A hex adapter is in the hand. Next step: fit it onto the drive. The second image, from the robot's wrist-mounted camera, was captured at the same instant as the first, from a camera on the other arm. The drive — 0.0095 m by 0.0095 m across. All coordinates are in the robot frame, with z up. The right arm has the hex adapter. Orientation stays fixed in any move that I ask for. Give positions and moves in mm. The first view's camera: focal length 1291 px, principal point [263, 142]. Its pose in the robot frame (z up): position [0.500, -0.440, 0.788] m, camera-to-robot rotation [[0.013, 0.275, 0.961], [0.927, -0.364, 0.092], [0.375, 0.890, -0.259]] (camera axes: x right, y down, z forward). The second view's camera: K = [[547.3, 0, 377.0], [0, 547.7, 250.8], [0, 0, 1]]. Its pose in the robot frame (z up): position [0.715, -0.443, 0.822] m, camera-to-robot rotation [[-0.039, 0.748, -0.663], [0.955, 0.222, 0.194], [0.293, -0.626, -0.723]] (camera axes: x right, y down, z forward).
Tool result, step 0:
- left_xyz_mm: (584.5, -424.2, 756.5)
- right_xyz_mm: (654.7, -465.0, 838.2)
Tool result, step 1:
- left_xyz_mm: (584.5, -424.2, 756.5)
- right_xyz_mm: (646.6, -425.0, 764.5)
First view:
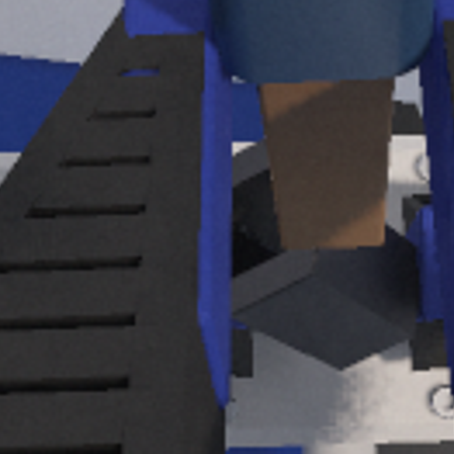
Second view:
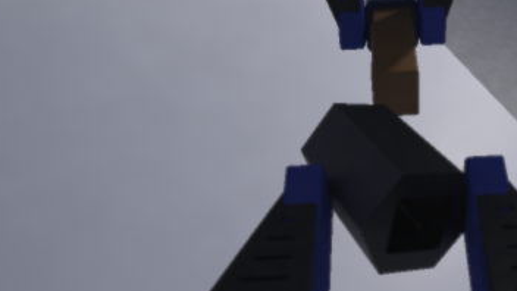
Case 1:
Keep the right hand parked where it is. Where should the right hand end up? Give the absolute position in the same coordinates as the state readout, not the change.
(646.6, -425.0, 764.5)
